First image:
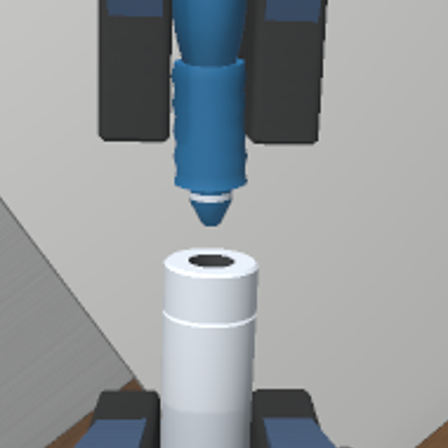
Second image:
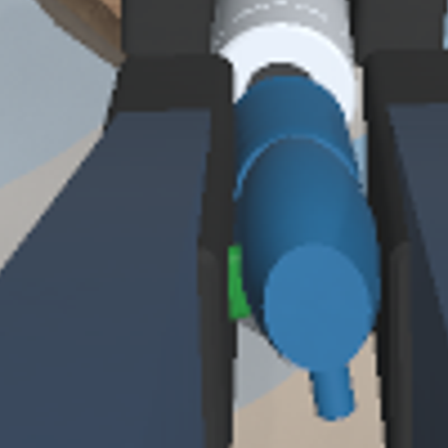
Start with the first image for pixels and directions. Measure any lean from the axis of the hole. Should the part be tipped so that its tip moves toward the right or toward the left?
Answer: Its tip should move toward the left.

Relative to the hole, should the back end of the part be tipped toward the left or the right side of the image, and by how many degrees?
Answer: Toward the right side, 3 degrees

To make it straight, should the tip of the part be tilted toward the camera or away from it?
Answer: The tip should be tilted 2° toward the camera.

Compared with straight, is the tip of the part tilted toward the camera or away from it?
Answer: The tip is tilted 2° away from the camera.

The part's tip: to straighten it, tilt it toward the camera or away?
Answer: Toward, by 2°.
